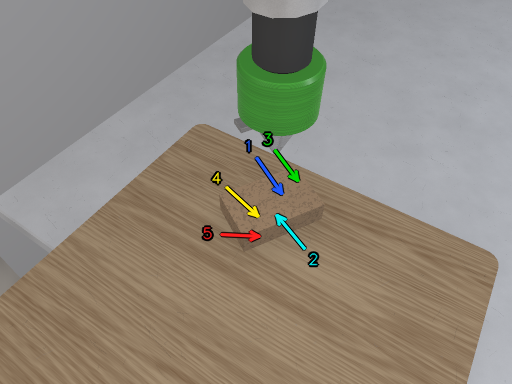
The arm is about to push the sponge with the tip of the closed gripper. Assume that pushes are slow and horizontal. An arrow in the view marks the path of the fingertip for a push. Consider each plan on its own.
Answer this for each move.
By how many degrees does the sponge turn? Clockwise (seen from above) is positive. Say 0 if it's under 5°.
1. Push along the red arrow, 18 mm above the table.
-19
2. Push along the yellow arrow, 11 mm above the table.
-20
